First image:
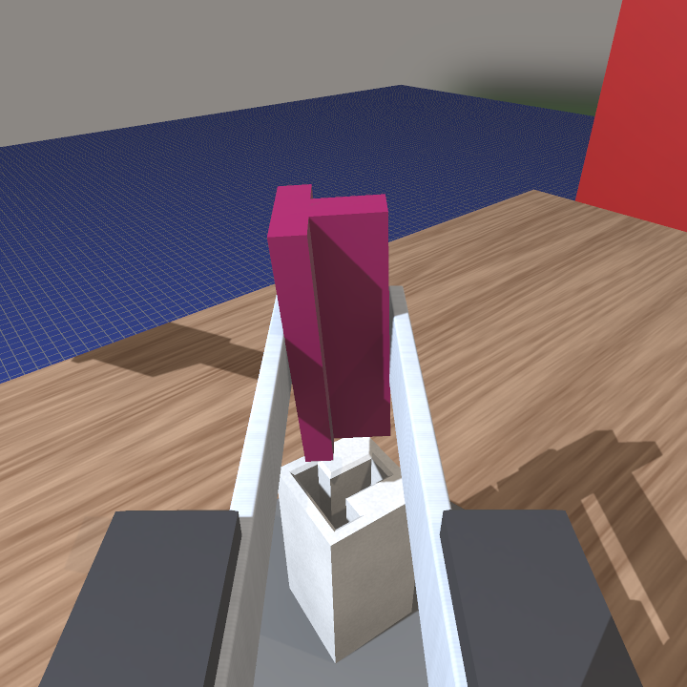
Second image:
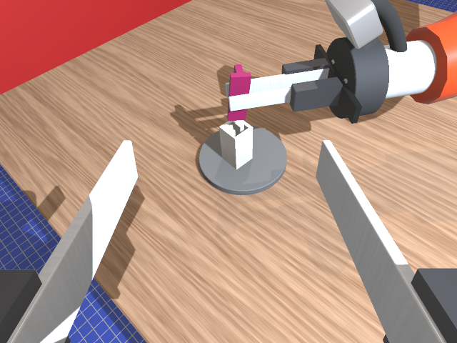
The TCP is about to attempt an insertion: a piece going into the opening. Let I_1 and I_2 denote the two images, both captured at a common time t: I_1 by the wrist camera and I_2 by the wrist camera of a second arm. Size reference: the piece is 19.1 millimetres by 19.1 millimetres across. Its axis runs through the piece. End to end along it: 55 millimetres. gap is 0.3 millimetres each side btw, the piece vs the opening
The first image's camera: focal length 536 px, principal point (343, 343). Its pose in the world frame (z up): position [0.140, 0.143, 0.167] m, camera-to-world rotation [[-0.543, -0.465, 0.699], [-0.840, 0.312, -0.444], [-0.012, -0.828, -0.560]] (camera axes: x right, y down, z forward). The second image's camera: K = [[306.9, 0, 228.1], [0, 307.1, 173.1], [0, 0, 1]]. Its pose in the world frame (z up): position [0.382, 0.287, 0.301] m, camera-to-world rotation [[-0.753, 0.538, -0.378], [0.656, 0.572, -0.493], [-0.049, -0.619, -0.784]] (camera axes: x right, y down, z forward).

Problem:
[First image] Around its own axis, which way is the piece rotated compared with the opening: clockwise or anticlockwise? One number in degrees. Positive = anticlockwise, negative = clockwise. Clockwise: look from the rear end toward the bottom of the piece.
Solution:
-33

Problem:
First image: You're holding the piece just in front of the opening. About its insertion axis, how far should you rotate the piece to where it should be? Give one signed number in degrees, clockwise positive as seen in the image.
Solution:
-33°

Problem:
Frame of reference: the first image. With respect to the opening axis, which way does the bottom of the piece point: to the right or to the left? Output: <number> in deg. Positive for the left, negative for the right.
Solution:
-3

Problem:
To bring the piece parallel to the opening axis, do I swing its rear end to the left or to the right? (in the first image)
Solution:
right

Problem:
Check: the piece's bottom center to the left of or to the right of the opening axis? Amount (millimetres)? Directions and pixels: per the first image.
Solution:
0 mm

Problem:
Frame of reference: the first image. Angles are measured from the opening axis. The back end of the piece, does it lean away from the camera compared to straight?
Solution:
No
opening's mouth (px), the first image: (348, 480)
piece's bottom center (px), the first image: (348, 426)
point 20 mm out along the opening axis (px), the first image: (347, 421)
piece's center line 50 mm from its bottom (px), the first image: (331, 232)
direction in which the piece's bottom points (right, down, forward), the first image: [0.06, 0.77, 0.64]
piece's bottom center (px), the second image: (235, 114)
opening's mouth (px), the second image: (235, 126)
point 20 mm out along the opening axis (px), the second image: (235, 113)
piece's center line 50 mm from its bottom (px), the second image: (239, 74)
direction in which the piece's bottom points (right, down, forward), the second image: [-0.05, 0.59, 0.81]
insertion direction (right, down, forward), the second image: [0.05, 0.62, 0.78]
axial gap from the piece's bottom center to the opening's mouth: 18 mm
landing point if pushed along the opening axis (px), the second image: (235, 126)
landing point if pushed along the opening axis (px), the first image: (348, 480)
